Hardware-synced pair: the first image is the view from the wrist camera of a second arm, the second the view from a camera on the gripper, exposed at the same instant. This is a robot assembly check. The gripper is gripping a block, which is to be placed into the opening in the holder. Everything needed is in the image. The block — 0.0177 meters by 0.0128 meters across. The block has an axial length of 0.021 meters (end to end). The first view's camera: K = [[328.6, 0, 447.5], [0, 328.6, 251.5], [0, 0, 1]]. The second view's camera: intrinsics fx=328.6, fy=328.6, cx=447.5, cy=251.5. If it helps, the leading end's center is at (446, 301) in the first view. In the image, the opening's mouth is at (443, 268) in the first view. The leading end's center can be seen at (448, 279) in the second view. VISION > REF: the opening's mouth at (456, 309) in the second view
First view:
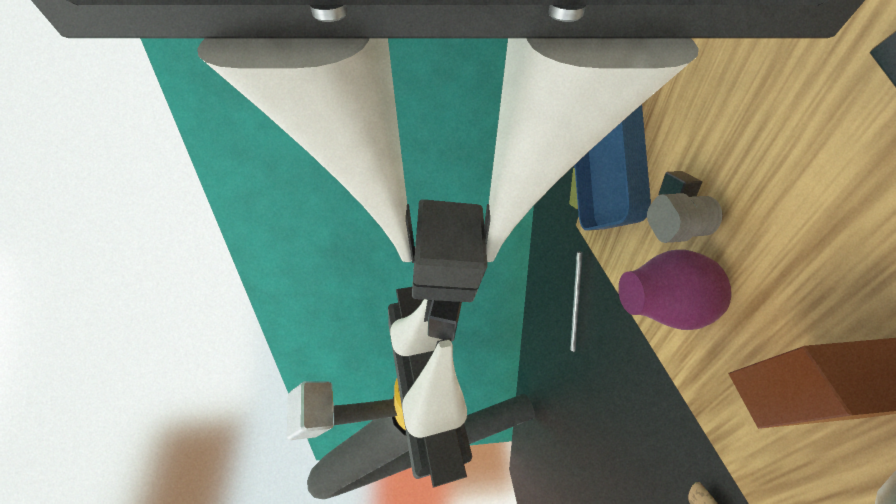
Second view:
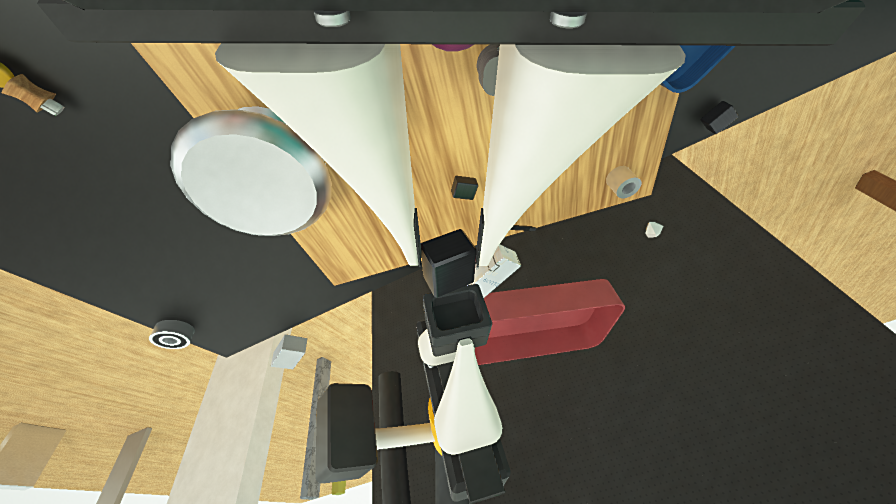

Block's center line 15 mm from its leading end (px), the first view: (444, 317)
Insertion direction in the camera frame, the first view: [0.13, -0.58, -0.81]
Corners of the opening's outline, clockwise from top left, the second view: (430, 298), (473, 289), (484, 320), (438, 330)
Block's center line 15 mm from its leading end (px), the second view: (448, 256)
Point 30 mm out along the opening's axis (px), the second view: (460, 273)
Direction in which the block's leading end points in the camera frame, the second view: [0.01, 0.65, 0.76]
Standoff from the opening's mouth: 0.0207 m
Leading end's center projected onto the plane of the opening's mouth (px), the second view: (447, 303)
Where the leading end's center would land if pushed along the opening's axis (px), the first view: (453, 277)
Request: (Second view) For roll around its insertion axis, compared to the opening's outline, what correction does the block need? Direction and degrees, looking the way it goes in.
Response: Clockwise 12°
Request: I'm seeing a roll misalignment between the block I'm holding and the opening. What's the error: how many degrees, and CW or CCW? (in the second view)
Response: 12° CCW
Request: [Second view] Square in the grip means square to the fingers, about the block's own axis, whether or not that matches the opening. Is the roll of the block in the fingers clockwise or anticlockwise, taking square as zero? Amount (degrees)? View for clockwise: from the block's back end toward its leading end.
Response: Anticlockwise, 26°
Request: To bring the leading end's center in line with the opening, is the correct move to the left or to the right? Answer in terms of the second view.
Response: Right
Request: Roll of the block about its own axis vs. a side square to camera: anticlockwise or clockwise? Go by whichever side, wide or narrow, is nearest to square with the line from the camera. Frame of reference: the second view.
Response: Anticlockwise
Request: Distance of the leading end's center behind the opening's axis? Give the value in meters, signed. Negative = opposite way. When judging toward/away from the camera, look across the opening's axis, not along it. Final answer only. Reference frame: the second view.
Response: 0.0028
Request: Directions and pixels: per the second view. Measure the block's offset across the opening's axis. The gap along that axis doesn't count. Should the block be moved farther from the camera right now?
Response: No
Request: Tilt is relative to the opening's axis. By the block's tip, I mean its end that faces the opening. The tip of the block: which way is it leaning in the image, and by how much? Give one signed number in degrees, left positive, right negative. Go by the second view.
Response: -2°
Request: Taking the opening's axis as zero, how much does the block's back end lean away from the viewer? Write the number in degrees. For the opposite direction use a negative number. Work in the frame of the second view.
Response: 3
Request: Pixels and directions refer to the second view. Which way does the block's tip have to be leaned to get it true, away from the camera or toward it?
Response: Away
